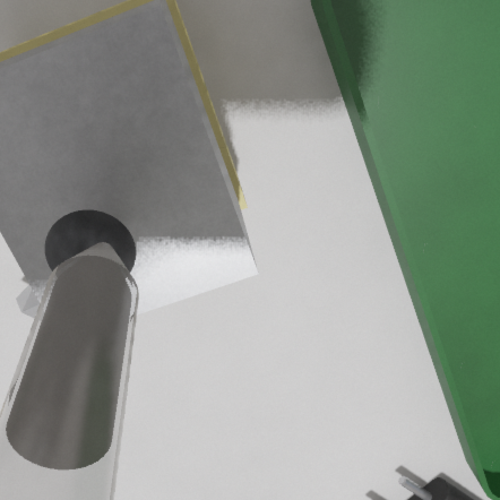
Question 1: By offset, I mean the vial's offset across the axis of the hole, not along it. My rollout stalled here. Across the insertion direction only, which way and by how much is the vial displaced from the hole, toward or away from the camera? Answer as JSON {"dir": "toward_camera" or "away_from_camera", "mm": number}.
{"dir": "toward_camera", "mm": 4.4}
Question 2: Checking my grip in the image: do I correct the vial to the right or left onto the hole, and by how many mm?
Left, 2.6 mm
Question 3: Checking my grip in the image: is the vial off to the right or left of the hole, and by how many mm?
Right, 2.6 mm
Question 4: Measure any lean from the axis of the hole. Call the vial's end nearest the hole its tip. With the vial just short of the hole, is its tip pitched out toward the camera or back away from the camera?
Out toward the camera
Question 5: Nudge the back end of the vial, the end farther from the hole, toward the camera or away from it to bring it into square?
Toward the camera
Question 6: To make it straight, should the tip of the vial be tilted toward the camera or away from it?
The tip should be tilted 6.2° away from the camera.
